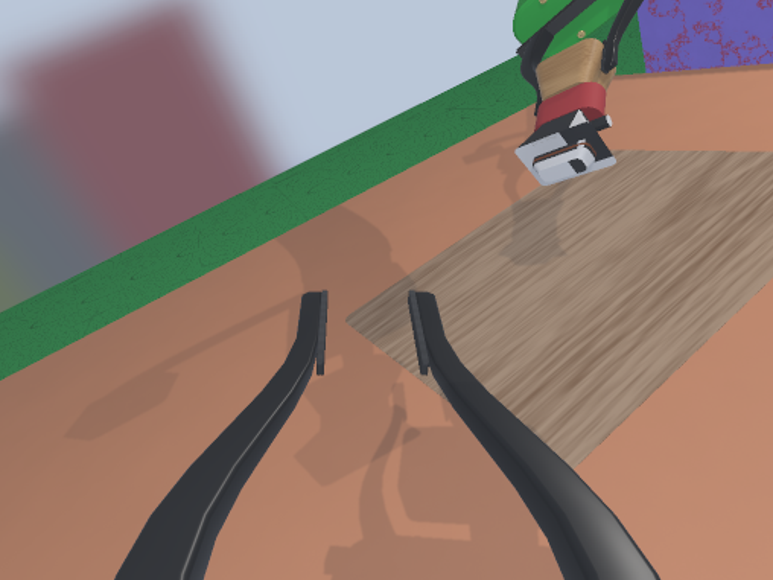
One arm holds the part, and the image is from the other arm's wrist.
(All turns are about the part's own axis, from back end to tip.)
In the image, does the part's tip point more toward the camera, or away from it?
Toward
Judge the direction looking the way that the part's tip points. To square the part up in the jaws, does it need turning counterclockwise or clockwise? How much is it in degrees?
Clockwise, 13 degrees
